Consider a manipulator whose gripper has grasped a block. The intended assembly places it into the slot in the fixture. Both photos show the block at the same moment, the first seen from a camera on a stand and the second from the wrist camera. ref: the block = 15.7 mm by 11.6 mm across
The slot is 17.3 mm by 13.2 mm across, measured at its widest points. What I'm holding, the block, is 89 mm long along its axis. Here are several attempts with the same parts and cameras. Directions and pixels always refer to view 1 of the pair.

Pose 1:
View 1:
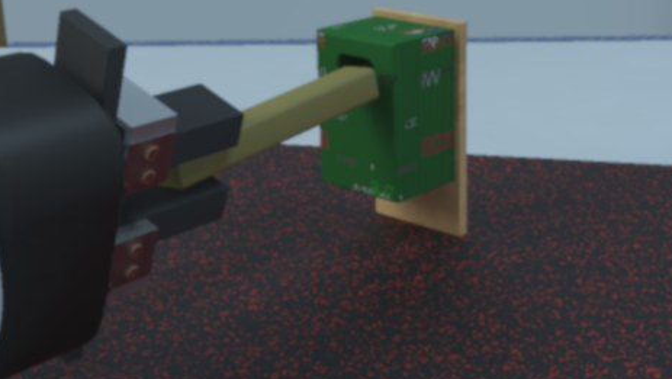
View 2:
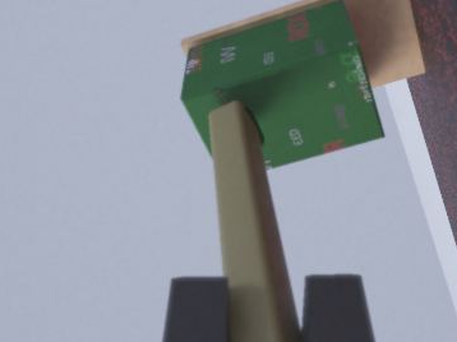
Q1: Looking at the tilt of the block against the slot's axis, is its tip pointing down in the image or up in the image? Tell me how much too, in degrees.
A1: 6 deg up

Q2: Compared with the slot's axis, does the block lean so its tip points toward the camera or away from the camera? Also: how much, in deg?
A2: 2 deg toward

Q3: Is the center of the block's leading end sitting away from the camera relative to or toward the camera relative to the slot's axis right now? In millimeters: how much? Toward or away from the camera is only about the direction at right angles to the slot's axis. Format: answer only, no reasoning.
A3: 7 mm toward

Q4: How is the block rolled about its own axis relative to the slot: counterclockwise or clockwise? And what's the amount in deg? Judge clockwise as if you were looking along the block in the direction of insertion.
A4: 6 deg counterclockwise

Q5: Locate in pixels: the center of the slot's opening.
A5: (355, 75)

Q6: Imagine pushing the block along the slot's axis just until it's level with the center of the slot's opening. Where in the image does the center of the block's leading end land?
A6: (371, 79)

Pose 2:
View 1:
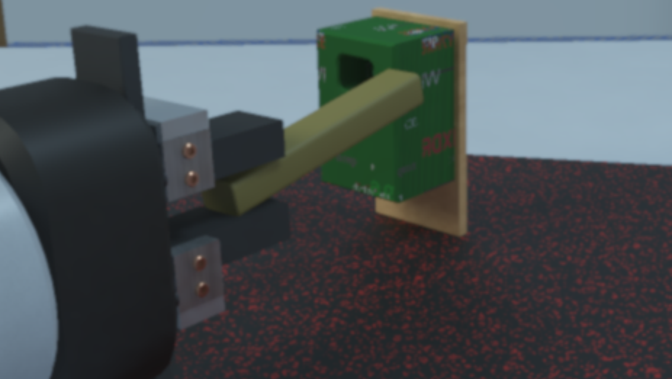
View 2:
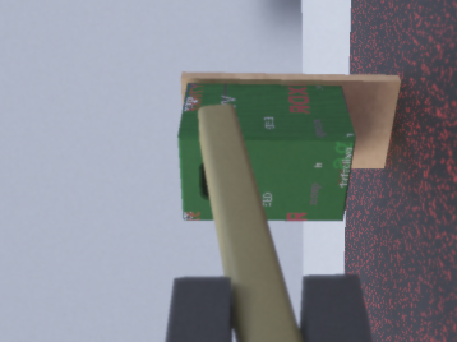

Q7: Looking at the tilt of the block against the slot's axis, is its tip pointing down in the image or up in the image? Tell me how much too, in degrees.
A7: 10 deg up

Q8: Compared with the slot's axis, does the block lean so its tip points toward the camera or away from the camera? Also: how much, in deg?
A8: 2 deg toward

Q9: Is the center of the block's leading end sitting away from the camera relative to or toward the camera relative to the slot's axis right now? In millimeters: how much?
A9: 25 mm toward

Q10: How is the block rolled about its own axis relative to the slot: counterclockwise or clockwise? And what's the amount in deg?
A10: 1 deg counterclockwise

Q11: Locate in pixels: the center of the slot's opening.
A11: (355, 75)

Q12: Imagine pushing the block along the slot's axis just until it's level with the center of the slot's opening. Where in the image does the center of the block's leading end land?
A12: (410, 84)

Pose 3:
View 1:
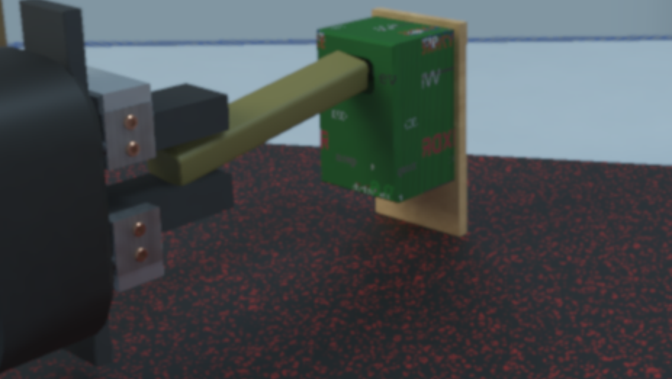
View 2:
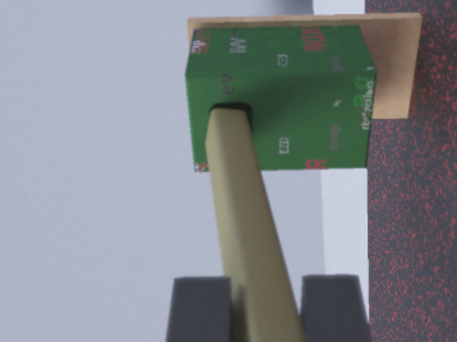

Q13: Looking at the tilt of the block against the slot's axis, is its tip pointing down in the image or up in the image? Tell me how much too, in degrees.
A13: 9 deg up

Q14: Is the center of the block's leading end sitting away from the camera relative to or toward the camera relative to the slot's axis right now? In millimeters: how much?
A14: 1 mm toward

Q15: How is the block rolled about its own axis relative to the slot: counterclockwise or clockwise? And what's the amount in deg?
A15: 12 deg clockwise

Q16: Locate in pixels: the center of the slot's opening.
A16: (355, 75)

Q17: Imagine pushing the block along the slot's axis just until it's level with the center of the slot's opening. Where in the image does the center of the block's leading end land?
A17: (354, 69)
